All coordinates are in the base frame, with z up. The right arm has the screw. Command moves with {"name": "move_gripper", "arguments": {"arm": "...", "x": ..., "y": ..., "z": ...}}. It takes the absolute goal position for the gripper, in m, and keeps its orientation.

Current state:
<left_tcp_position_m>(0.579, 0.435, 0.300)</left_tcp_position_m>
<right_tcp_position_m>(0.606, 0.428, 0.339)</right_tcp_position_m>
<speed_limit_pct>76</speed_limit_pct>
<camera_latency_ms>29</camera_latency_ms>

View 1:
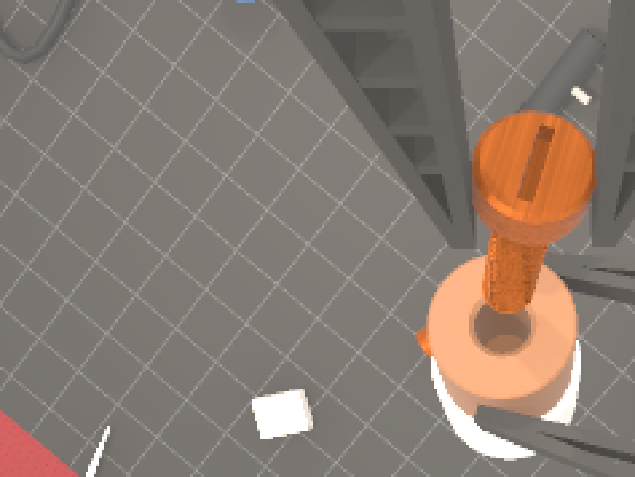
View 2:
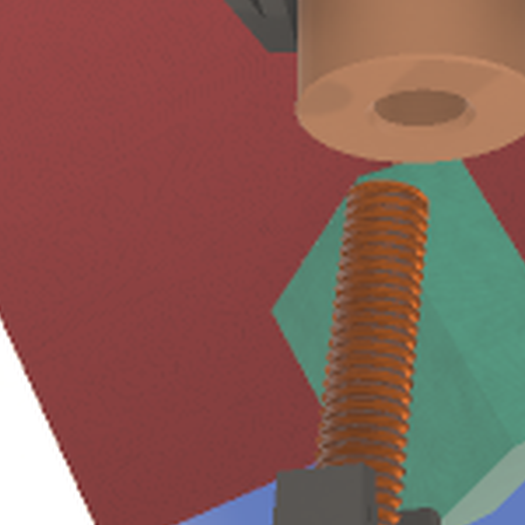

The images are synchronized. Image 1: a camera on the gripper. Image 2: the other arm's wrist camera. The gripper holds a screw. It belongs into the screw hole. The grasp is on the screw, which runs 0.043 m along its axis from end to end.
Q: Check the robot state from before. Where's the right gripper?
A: (0.606, 0.428, 0.339)
